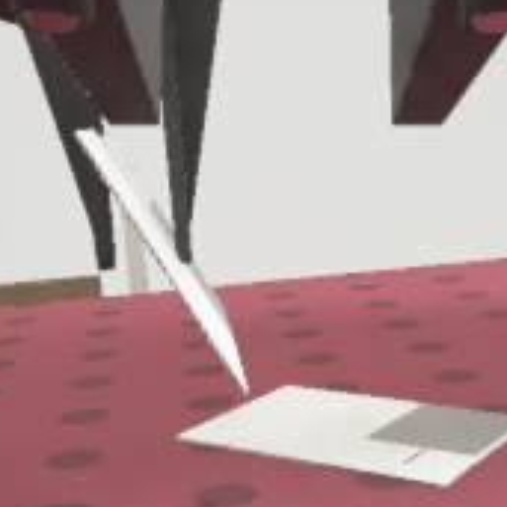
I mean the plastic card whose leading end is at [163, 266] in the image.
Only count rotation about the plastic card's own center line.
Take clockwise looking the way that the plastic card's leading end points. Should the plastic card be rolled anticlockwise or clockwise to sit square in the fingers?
anticlockwise
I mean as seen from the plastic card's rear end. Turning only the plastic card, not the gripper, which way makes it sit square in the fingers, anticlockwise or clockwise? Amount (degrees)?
anticlockwise, 27 deg
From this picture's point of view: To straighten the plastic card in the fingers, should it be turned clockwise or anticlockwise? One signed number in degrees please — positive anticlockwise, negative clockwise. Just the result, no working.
-27
